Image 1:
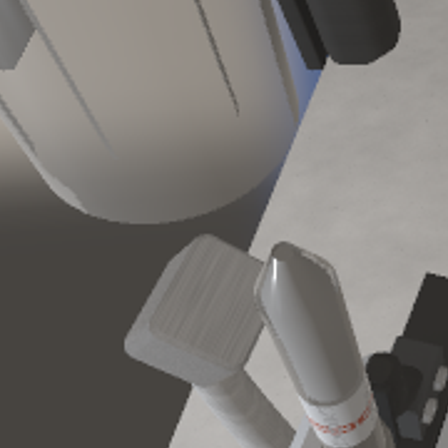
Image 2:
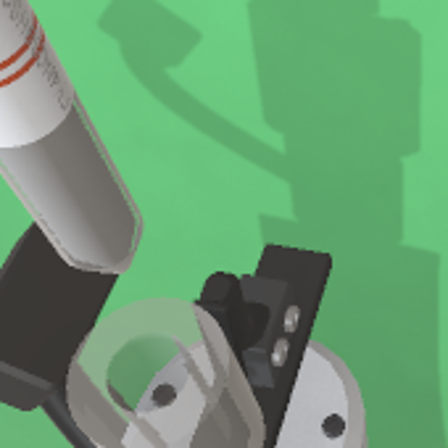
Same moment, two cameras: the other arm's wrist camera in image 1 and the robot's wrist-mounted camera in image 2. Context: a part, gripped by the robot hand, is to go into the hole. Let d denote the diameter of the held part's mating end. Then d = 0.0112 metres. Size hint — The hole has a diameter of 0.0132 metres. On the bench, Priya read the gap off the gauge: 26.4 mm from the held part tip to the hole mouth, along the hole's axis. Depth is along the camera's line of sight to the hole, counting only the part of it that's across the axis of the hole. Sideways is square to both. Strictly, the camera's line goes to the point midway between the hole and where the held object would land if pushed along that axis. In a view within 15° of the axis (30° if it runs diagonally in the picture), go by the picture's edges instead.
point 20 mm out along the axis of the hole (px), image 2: [114, 323]
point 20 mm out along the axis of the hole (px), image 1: [219, 223]
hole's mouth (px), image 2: [148, 371]
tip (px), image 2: [120, 264]
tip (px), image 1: [282, 250]
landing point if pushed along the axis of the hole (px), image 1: [234, 123]
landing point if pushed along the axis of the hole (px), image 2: [164, 334]
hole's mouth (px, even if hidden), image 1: [171, 120]
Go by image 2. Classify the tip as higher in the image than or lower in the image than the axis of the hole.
higher
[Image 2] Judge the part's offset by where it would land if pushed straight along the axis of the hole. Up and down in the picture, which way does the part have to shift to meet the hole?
Down
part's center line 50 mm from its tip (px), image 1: [337, 396]
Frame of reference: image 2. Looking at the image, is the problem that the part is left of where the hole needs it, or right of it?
It's right of it.
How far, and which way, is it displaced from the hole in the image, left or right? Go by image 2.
1 mm right
